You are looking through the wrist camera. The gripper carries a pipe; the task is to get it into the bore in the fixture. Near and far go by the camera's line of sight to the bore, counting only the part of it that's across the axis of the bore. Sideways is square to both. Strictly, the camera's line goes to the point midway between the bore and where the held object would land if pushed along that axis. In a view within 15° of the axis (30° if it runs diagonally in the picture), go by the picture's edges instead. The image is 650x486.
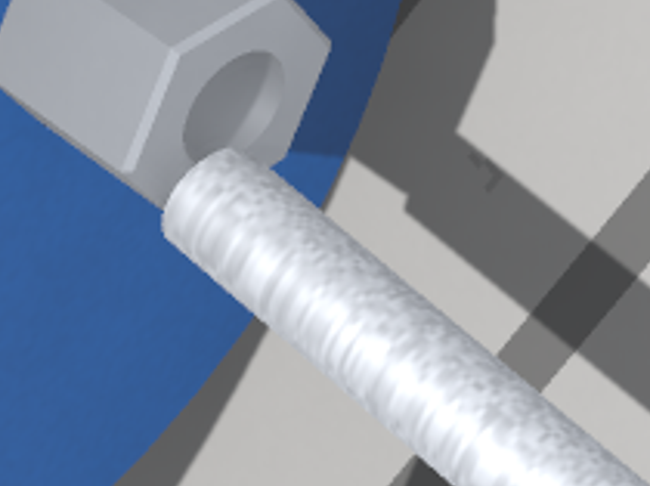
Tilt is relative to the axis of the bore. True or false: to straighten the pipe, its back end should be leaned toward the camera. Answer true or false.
true
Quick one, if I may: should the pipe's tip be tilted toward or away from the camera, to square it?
Away
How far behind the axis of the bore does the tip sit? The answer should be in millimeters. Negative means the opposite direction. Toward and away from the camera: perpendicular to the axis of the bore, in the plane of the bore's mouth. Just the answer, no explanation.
2.5
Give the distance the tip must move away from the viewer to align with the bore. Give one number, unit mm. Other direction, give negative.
-2.5
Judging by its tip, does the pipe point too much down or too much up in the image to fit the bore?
up
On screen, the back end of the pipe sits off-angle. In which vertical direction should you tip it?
Up
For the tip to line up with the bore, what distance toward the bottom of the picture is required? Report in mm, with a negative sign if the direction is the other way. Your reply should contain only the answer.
-4.4
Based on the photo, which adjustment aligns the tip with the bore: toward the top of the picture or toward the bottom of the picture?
up
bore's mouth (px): (234,108)
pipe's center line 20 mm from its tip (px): (471,417)
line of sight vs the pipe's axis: 59°
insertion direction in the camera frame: [-0.80, -0.47, 0.37]
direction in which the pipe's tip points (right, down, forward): [-0.76, -0.54, 0.36]
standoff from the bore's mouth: 0.4 mm
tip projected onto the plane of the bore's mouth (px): (204,191)
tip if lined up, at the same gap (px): (239,112)
